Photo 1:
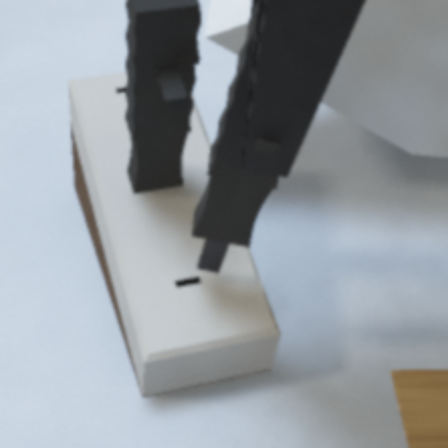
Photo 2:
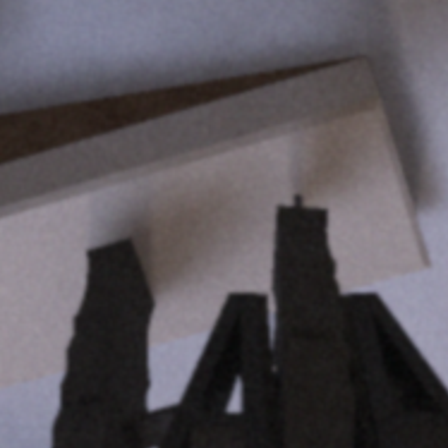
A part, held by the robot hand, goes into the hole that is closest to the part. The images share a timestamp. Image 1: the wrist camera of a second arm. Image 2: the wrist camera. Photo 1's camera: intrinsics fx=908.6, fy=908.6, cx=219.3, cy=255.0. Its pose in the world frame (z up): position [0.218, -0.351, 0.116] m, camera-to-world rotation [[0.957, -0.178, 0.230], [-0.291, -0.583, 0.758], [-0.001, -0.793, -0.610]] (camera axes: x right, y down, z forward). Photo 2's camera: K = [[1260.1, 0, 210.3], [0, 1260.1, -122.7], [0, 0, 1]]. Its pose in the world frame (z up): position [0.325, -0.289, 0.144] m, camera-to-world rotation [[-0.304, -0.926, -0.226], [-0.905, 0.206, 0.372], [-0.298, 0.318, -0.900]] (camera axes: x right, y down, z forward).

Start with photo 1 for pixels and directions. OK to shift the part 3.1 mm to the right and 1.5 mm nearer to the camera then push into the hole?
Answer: No. That move goes the wrong way. Tilt the part's back end 7° to the left and 3° nearer to the camera, pivoting on its leading end. Roll it 21° anticlockwise, as seen from its back end. Shift the part 3.1 mm to the left and 1.5 mm nearer to the camera. Then slide it straight in.
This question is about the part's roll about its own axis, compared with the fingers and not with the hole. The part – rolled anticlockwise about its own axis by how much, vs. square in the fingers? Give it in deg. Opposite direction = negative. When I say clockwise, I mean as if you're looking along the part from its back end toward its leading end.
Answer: -3
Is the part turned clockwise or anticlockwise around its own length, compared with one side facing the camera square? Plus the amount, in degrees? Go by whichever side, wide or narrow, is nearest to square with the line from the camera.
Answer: Anticlockwise, 11°
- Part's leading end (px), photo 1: [207, 269]
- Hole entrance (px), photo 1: [187, 282]
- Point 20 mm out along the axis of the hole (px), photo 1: [195, 211]
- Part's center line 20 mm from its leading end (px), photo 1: [234, 194]
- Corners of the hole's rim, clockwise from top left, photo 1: [174, 280], [199, 276], [201, 283], [176, 288]
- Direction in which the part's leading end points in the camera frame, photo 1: [-0.21, 0.59, 0.78]
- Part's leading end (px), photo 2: [297, 210]
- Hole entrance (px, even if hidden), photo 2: [306, 224]
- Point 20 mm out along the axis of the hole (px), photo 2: [319, 319]
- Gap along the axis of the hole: 2.5 mm
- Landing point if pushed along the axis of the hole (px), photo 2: [295, 200]
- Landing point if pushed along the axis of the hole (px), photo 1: [206, 277]
